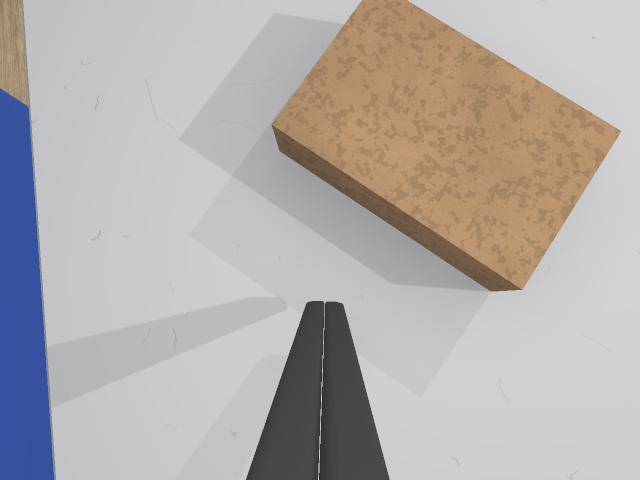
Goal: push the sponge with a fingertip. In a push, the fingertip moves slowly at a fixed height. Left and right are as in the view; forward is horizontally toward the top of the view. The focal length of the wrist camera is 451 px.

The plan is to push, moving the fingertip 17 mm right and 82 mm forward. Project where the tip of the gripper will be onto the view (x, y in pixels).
(366, 100)

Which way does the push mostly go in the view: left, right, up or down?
up

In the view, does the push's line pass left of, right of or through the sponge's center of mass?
Left of it

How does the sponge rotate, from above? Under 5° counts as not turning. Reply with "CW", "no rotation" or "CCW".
CW
